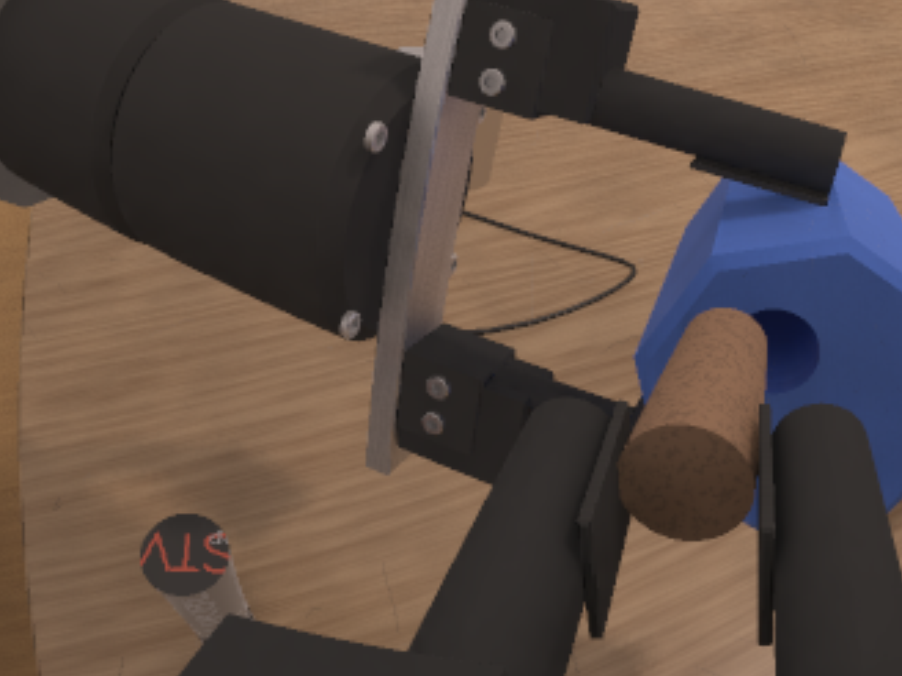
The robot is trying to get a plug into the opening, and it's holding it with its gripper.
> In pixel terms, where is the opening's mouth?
(773,352)
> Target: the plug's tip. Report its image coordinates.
(724,347)
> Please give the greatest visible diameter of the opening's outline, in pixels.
93 px
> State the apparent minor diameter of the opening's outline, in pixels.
84 px
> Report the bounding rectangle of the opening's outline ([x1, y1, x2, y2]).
[727, 309, 819, 393]
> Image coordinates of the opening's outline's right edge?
(819,355)
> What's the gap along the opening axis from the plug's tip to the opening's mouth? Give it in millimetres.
6.0 mm
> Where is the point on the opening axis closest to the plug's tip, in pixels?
(773,369)
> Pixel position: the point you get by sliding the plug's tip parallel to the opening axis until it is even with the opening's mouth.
(727,331)
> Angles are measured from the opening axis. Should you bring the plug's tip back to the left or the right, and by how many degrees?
The left, 3°
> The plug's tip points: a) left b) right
b
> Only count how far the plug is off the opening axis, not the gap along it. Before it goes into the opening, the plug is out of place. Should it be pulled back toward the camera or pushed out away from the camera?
Pushed out
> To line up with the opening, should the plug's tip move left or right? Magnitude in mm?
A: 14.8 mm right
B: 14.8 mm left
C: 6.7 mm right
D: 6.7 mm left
C
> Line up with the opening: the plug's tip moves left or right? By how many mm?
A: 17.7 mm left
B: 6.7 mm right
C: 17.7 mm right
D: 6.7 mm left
B
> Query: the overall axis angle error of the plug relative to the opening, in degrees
3 deg
